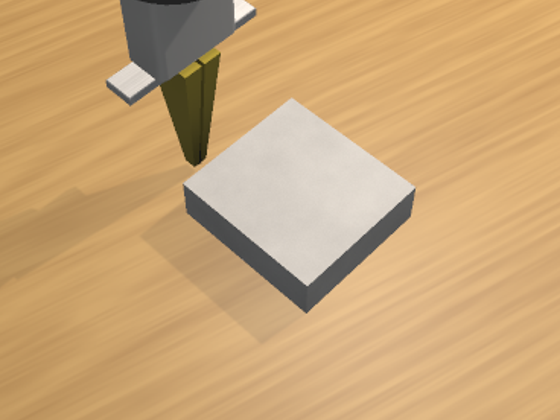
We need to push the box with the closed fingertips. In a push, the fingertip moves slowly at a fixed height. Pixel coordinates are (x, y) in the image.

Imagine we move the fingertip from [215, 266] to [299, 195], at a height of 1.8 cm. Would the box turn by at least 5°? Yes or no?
No
